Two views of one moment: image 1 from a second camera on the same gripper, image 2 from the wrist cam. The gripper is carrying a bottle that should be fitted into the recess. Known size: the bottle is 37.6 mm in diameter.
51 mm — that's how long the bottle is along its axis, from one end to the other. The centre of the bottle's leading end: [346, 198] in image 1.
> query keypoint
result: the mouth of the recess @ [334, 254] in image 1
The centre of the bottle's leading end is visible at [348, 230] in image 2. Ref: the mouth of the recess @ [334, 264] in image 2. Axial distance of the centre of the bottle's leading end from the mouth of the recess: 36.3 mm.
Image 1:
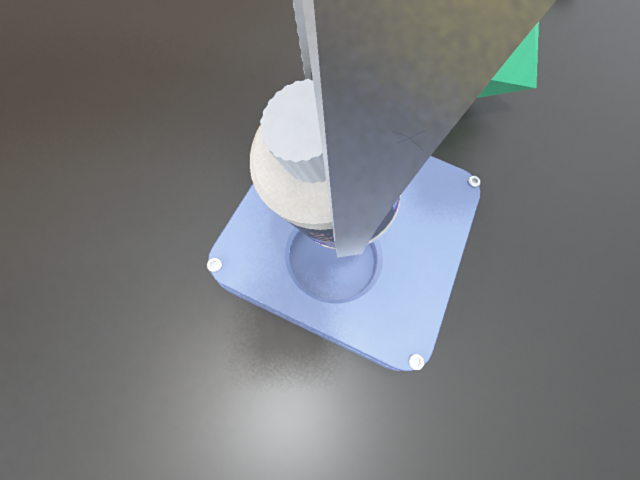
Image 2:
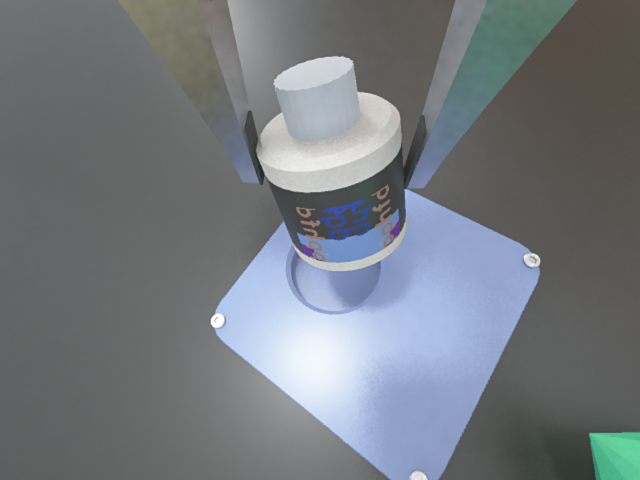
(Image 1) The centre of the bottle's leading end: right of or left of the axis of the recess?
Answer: Left
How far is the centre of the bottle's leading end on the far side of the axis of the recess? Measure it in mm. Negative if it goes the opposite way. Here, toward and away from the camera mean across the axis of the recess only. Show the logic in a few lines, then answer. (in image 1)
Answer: Image 1: lower end at [346, 198], recess at [334, 254]
Image 2: lower end at [348, 230], recess at [334, 264]
Let g be the gap along the axis, d the offset away from image 1's camera, and s the offset to the right in image 1
s ≈ -2.9 mm
In image 1 it looks 19.9 mm out along the axis: 0.35 g + 0.94 d + 0.03 s = 19.9
In image 2 it looks 9.4 mm out along the axis: 0.34 g - 0.65 d - 0.68 s = 9.4
Solving: g = 36.5 mm, d = 7.7 mm
Answer: 7.7
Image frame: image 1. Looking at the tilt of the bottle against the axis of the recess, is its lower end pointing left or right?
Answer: Right
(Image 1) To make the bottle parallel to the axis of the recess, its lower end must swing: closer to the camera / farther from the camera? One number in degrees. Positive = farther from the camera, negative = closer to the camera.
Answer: -16
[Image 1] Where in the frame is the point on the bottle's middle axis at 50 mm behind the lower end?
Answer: [303, 122]
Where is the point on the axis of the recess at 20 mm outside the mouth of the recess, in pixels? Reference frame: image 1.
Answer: [340, 237]
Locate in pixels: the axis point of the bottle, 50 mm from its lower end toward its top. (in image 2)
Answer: [313, 77]
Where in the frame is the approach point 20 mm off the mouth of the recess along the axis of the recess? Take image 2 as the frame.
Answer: [329, 247]
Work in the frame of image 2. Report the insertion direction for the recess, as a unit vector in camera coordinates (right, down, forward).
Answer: [0.14, 0.40, 0.91]
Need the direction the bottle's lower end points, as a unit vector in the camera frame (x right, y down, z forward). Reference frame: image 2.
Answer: [0.22, 0.69, 0.69]
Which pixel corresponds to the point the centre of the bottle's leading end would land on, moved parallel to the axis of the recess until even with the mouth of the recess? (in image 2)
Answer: [353, 266]
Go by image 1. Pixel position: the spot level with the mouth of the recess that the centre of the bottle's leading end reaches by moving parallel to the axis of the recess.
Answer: [333, 236]
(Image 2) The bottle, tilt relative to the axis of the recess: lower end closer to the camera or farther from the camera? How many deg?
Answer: Closer, 22°
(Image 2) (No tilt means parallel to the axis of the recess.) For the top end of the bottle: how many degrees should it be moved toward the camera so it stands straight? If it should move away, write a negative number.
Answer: +22°
